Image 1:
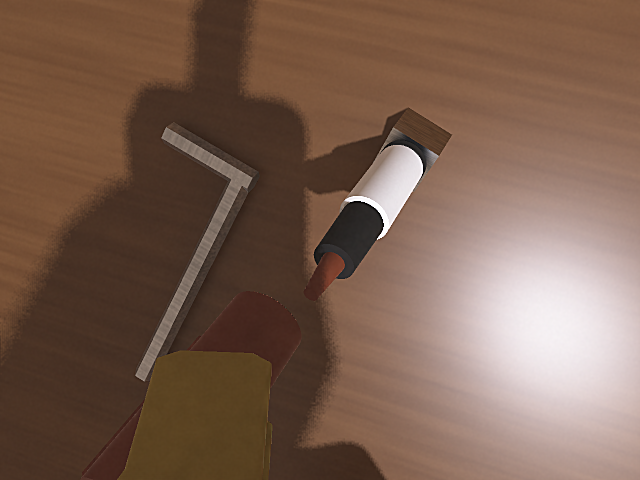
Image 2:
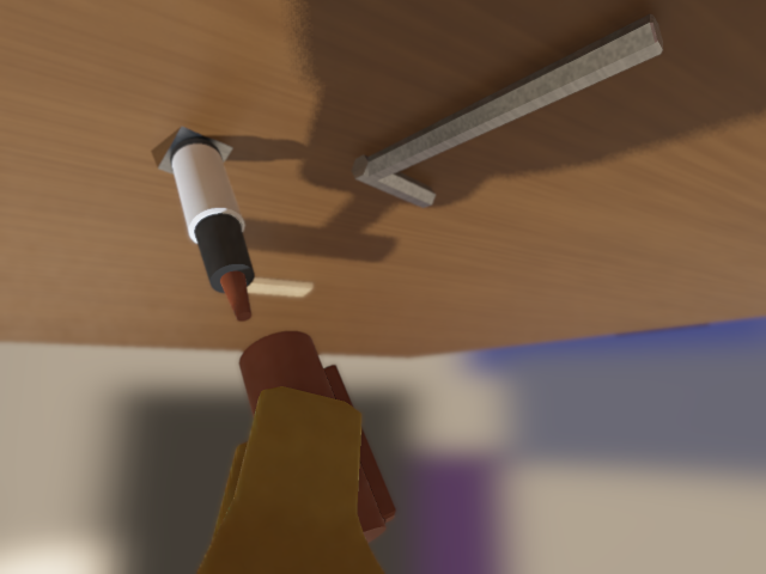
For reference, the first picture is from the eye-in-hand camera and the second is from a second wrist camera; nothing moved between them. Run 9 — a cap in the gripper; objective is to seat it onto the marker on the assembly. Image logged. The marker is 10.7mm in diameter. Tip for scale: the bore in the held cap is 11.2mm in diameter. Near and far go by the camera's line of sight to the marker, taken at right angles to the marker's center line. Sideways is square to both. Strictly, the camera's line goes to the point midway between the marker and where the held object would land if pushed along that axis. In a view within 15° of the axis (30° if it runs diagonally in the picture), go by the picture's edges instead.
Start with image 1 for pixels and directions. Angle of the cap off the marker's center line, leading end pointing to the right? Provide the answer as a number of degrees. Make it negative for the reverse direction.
0

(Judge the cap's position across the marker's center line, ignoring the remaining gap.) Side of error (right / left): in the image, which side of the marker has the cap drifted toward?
Left

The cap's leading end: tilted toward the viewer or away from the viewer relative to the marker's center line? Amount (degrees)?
0°
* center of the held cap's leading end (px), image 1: [267, 320]
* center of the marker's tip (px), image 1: [310, 294]
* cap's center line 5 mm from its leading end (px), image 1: [252, 339]
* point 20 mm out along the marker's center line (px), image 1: [256, 371]
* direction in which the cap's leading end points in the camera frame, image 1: [0.45, -0.58, 0.68]
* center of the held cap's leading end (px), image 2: [276, 352]
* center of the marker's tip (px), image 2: [244, 316]
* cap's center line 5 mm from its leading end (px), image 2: [283, 373]
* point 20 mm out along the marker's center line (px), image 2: [270, 401]
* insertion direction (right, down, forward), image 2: [-0.41, -0.74, 0.54]
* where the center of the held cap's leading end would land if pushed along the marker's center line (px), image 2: [264, 315]
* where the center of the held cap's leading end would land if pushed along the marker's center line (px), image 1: [292, 287]

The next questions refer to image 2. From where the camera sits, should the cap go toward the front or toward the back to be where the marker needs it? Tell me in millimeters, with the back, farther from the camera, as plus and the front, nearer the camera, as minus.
-2 mm

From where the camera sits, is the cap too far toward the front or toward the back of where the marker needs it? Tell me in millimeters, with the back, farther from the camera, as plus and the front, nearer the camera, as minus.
+2 mm
